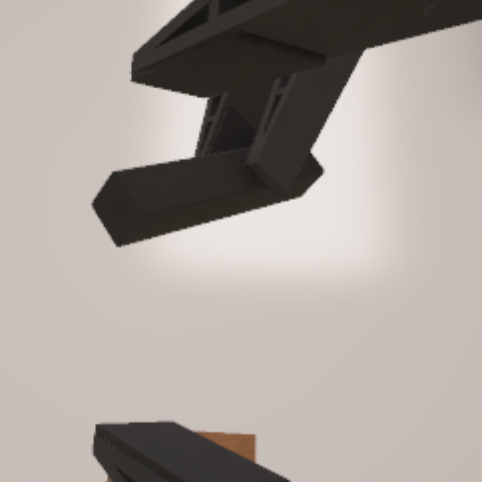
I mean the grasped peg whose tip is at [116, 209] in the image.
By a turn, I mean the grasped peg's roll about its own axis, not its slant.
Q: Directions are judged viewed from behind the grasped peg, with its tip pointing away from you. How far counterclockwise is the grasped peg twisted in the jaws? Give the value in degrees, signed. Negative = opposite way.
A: -27
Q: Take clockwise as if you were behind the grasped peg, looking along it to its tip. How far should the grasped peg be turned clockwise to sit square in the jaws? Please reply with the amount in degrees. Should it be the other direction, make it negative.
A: -27
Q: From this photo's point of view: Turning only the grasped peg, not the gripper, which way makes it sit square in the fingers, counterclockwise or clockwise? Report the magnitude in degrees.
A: Clockwise, 27°
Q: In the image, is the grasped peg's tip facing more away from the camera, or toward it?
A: Toward
